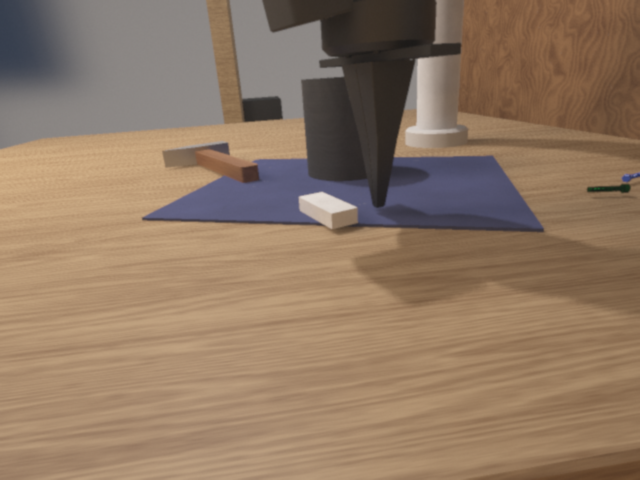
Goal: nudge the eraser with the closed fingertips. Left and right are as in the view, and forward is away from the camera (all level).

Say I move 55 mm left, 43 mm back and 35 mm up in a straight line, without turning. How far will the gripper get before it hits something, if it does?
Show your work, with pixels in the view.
Path of the gripper's tip: (378, 206) to (302, 179)
Height above the table: 5 mm to 40 mm
Nothing is in the way.
Answer: All the way
